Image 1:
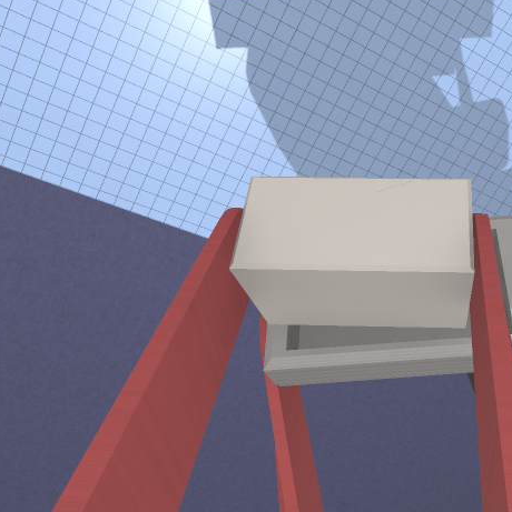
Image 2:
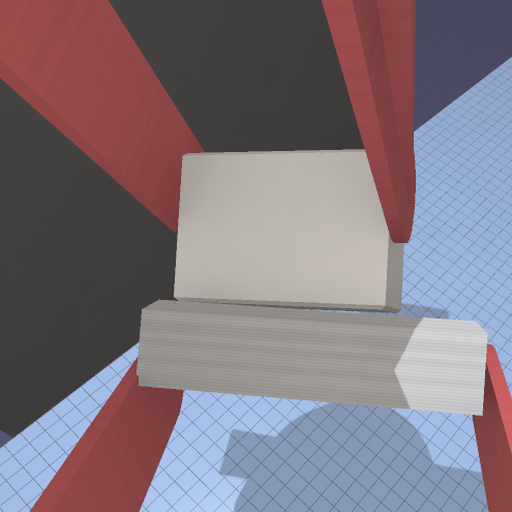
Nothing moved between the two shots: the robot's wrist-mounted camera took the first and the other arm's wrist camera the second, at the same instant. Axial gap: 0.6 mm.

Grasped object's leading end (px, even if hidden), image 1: [370, 285]
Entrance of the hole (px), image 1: [398, 285]
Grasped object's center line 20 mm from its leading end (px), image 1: [362, 248]
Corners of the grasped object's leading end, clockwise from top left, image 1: [287, 248], [460, 250], [461, 325], [273, 322]
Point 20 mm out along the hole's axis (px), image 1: [395, 249]
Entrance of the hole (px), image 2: [322, 312]
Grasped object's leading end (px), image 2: [293, 307]
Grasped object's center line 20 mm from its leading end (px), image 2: [297, 221]
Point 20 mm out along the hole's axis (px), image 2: [328, 225]
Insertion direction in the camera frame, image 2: [-0.07, 1.00, -0.03]
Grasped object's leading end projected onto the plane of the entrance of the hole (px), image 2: [292, 310]
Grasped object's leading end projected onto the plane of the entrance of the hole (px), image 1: [370, 286]
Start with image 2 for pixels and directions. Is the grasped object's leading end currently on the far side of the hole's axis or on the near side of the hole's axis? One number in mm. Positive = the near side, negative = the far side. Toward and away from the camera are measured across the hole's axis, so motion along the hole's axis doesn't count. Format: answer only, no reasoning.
-1.9
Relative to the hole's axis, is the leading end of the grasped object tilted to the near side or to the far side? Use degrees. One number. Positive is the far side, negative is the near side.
0
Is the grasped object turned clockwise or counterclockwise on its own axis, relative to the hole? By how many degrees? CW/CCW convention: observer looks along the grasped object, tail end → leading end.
6° clockwise
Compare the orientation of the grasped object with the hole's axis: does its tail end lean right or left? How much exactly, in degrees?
1° left
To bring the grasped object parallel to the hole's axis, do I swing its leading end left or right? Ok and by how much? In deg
1° left
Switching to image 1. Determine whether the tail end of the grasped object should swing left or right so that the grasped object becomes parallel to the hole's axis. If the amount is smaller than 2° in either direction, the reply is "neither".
neither
